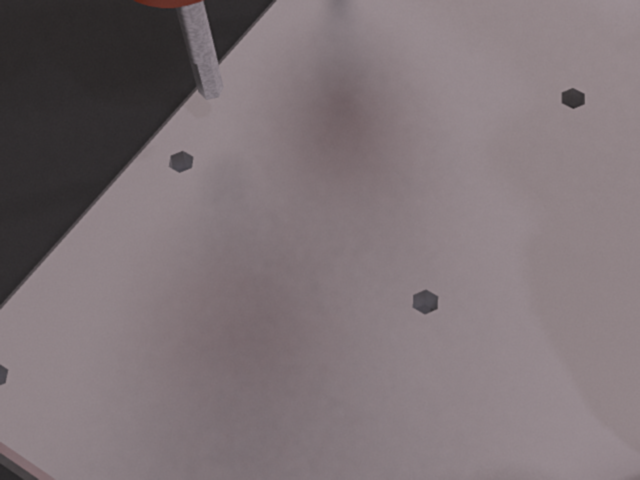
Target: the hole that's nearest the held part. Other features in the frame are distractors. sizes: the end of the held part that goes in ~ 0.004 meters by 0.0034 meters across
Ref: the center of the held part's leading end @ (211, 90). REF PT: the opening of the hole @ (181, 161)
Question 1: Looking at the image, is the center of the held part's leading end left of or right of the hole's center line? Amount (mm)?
6.5 mm right
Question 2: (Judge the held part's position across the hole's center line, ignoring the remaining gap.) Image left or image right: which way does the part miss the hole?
Image right
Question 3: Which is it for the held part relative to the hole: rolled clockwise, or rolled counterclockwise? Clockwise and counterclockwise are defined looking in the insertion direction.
Clockwise
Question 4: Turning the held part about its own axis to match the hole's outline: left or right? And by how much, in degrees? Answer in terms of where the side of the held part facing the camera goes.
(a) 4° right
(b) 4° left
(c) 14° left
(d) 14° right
d
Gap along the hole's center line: 11.8 mm
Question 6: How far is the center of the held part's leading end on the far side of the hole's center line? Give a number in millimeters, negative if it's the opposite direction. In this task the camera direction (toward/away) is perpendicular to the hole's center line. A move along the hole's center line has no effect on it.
4.1
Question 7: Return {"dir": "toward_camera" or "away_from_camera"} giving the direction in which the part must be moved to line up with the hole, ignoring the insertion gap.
{"dir": "toward_camera"}
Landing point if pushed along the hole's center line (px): (217, 134)
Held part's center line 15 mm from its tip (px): (196, 33)
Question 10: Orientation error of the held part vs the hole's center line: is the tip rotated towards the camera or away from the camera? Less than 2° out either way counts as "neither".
Away
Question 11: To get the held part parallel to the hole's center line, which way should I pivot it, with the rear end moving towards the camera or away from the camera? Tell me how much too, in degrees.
4° away
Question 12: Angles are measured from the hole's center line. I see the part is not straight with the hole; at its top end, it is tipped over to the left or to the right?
It is tipped to the left.
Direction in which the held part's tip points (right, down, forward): [0.07, 0.45, 0.89]
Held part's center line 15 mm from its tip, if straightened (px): (201, 27)
